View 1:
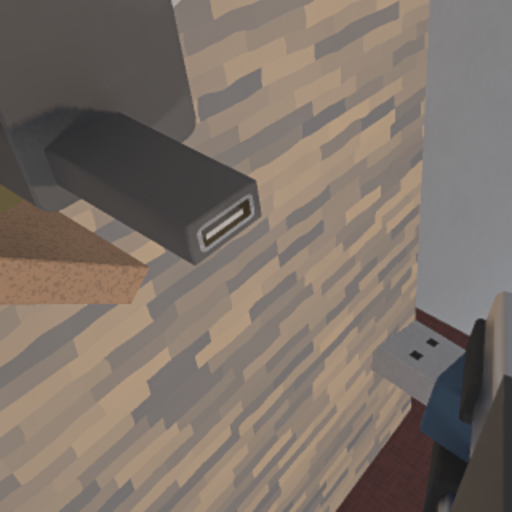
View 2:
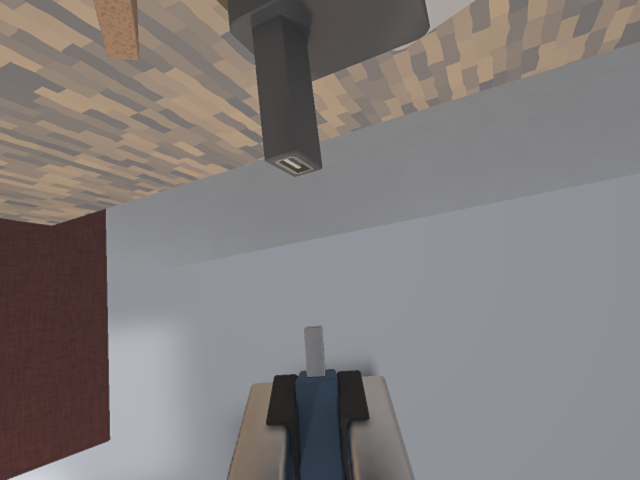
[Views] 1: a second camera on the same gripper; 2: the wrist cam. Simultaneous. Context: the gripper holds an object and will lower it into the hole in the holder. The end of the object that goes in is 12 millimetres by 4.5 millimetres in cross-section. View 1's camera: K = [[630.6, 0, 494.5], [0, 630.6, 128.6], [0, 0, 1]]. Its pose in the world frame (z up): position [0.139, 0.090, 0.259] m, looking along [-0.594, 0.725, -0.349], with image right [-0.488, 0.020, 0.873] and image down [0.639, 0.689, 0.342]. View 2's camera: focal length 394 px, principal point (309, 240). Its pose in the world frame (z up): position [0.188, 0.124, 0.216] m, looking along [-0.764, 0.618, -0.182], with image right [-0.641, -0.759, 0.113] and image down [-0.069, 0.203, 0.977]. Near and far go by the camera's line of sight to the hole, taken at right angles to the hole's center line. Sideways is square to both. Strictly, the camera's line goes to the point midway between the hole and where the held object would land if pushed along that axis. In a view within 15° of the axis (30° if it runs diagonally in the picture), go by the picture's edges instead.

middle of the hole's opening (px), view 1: (227, 222)
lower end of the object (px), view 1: (393, 342)
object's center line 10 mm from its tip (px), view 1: (441, 373)
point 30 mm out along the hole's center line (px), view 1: (339, 283)
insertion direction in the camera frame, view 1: [-0.87, -0.34, 0.35]
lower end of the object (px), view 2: (313, 326)
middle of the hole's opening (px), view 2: (295, 165)
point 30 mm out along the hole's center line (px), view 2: (305, 261)
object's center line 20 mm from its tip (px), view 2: (319, 406)
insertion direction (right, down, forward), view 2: [-0.11, -0.98, 0.18]
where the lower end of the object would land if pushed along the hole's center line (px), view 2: (294, 154)
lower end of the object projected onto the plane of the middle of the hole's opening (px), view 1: (192, 229)

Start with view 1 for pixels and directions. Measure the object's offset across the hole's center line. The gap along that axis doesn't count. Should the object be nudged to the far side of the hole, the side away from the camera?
Yes

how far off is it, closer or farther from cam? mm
closer, 8 mm

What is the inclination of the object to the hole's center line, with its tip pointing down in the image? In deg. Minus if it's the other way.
-2.6

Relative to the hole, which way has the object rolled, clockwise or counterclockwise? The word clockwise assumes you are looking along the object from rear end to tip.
clockwise

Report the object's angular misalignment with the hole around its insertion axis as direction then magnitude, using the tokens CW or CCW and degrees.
CW 24.1
